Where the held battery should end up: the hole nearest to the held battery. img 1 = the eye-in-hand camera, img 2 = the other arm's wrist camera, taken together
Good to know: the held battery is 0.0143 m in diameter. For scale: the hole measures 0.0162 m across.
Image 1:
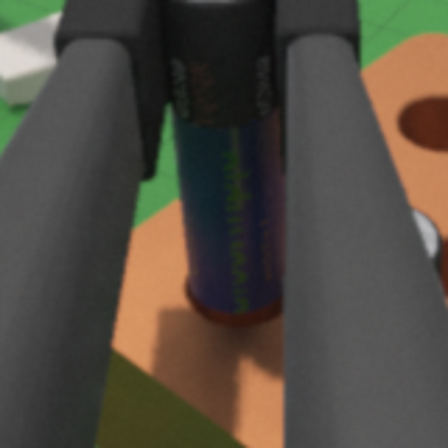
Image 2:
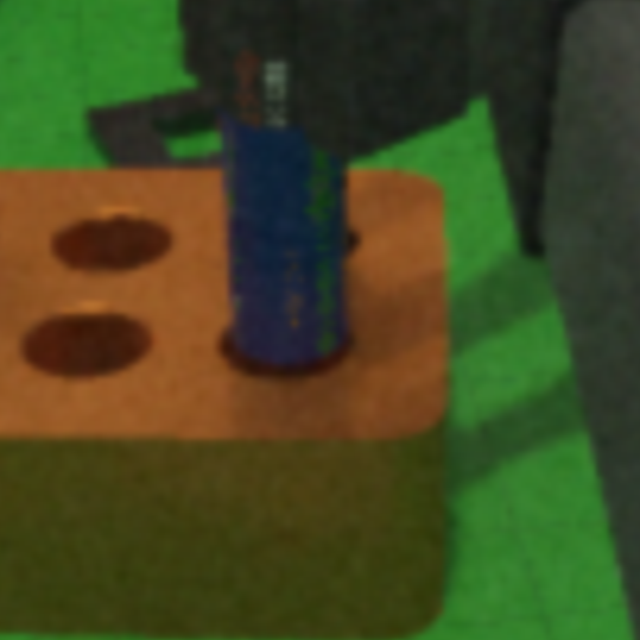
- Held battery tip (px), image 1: (239,277)
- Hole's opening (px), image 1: (243,283)
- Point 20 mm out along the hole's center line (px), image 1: (236,176)
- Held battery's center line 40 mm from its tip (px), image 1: (221,43)
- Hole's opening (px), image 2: (285,342)
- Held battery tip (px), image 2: (289,333)
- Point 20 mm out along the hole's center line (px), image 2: (279,203)
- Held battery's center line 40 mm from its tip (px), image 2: (277,42)
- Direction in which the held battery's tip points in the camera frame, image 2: [0.05, 0.88, 0.47]
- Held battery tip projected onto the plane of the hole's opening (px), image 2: (289,342)
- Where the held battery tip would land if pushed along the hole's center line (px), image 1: (240,284)
